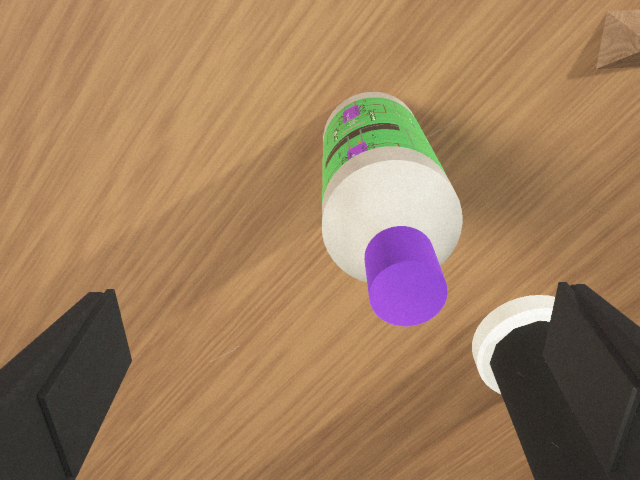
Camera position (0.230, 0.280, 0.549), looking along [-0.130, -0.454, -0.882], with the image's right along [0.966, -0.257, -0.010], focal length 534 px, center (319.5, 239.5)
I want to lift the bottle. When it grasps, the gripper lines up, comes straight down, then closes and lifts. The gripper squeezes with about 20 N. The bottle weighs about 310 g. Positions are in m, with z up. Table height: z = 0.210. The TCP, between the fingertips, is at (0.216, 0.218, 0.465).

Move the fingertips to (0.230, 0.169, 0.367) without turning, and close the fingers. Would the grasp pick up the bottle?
Yes

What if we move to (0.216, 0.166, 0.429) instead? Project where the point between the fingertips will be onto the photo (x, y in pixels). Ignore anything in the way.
(375, 384)

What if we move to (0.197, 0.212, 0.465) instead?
(251, 364)
